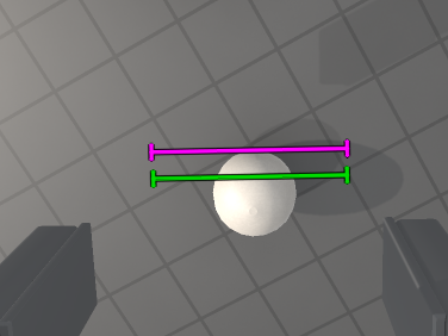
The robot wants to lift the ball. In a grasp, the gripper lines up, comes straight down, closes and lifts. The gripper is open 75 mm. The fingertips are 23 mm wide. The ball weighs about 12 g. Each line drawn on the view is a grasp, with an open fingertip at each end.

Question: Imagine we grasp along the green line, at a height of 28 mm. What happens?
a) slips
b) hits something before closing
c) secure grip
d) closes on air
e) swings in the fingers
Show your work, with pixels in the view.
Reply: Open fingertips: (153, 178) and (347, 175)
Way in: clear.
The fingers overlap it by 6 mm from their tips.
They meet a corner or a slope.
That's too steep for friction to hold.
Answer: a
